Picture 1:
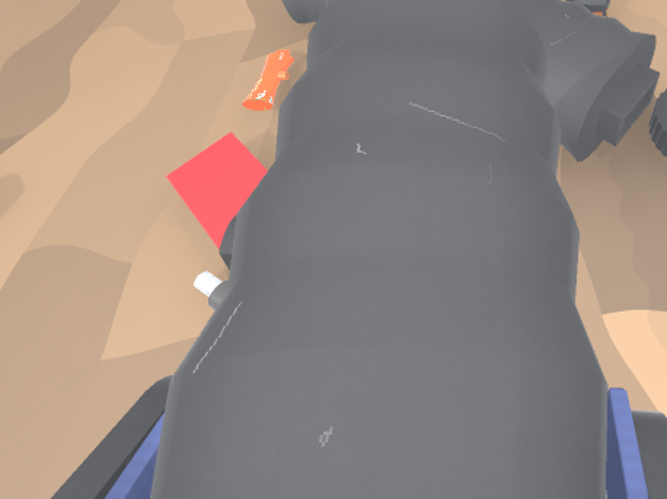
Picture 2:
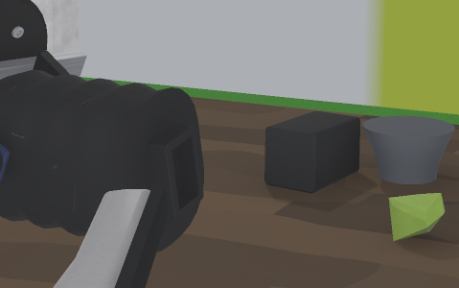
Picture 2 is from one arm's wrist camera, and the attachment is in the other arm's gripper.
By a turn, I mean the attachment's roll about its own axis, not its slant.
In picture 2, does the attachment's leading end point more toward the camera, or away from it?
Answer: toward
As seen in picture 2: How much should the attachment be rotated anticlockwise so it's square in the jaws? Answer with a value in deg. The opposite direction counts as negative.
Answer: -13
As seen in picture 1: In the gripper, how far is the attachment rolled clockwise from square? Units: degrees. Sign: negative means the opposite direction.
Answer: 13
